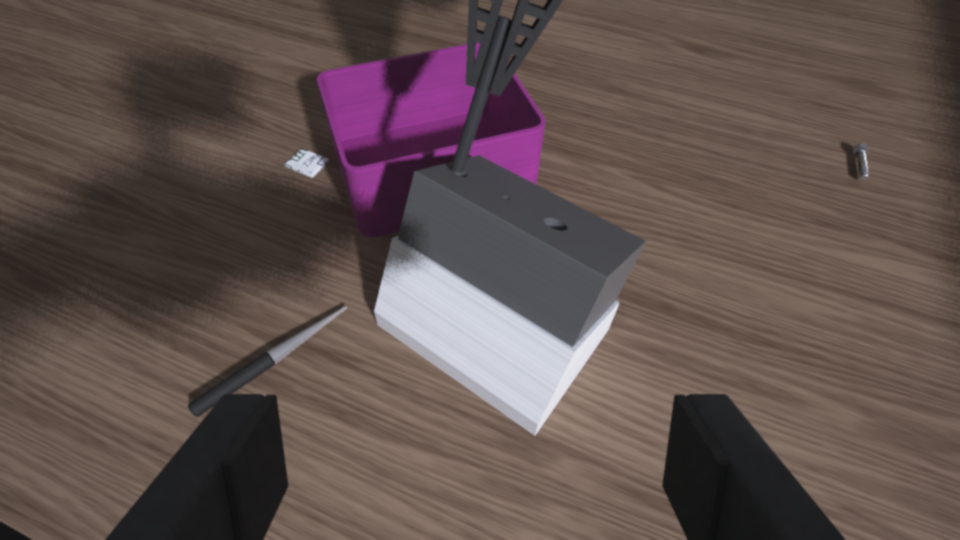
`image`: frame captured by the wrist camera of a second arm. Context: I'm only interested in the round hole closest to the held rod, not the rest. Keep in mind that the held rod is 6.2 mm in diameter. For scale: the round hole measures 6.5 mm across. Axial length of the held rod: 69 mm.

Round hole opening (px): [461, 173]
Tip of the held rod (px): [456, 169]
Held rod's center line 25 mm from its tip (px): [472, 119]
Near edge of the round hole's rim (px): [460, 175]
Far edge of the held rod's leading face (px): [457, 167]
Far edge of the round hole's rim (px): [461, 171]
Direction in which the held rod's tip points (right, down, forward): [-0.30, 0.81, 0.51]
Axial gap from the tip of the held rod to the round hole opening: 1.3 mm
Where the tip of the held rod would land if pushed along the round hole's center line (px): [456, 172]
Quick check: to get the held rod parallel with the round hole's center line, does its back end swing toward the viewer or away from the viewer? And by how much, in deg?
1° away
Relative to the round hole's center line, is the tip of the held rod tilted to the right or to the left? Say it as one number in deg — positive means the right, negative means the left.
-1
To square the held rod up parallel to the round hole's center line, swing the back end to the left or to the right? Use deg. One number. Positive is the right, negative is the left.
-1
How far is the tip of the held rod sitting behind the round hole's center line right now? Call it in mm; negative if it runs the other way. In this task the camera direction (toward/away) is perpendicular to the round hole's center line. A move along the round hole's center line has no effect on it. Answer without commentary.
-0.7
